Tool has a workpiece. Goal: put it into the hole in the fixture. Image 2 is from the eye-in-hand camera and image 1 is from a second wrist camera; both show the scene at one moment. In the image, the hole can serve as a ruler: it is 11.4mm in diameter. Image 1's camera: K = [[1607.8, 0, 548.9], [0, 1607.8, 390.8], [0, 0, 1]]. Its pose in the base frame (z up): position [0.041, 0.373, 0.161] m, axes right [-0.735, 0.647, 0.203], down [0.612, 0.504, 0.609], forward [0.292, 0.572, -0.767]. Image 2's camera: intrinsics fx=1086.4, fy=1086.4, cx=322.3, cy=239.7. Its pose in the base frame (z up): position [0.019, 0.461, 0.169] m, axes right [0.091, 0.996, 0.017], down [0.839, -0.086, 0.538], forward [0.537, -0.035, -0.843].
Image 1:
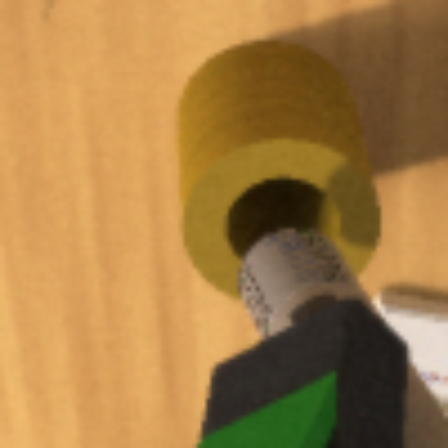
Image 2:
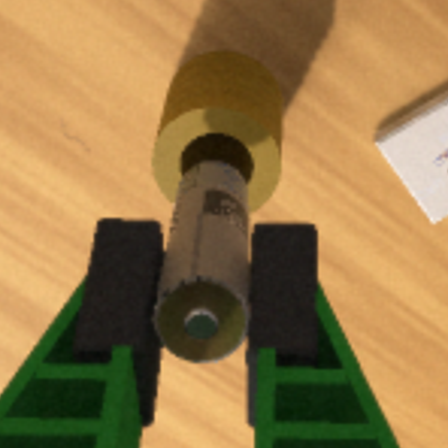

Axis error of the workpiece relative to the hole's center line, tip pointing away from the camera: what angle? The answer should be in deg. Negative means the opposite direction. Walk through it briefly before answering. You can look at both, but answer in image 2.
If it were straight, the workpiece would be seen about 30° from end-on
It's seen about 18° from end-on
Its back end leans 30 - 18 = 12° closer to the camera, so its tip points farther from the camera
Answer: +12
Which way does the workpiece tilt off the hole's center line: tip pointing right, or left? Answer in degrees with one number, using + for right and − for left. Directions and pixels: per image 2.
-1
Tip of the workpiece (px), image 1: (290, 276)
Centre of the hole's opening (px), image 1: (283, 226)
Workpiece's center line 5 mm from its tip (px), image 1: (304, 300)
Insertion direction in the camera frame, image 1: [-0.20, -0.61, 0.77]
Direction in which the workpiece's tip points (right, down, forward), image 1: [-0.39, -0.51, 0.77]
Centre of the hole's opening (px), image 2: (216, 166)
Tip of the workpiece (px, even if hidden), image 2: (213, 194)
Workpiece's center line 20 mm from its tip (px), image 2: (208, 243)
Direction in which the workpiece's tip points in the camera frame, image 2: [-0.07, -0.35, 0.93]
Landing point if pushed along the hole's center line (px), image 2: (216, 165)
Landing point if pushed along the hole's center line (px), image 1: (283, 226)
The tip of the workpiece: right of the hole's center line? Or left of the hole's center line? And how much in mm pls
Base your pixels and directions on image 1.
0.1 mm right
